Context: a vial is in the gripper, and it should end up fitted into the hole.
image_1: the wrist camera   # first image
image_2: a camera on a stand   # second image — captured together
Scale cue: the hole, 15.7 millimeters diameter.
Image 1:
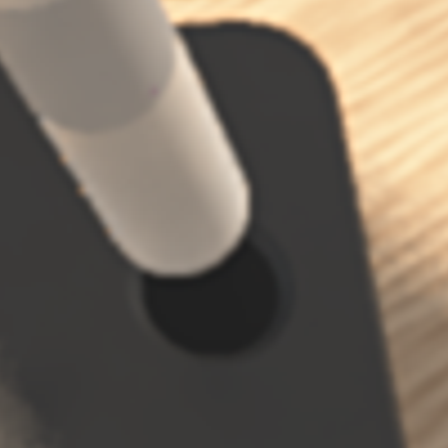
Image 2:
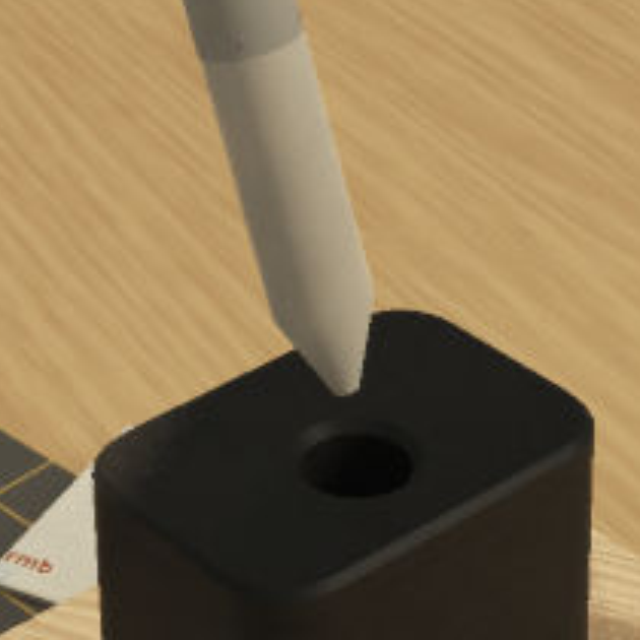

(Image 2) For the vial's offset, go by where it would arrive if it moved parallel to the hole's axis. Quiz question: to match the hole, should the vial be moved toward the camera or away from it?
Toward it
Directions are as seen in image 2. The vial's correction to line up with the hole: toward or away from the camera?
Toward
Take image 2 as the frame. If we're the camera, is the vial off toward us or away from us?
away from us
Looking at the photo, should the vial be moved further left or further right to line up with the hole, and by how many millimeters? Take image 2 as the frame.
Further right, 1.3 mm
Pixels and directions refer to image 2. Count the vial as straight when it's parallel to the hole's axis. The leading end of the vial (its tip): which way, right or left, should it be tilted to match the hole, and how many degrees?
Left, 13°
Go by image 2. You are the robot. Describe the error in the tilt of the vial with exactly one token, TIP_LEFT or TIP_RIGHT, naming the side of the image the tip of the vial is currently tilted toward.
TIP_RIGHT
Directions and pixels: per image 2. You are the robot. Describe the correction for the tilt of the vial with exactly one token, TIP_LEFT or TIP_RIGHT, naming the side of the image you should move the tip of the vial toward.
TIP_LEFT
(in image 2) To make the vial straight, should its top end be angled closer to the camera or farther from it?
It should be angled closer to the camera.
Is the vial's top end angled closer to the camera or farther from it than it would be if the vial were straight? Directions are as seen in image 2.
It's angled farther from the camera.
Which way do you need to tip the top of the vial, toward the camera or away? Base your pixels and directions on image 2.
toward
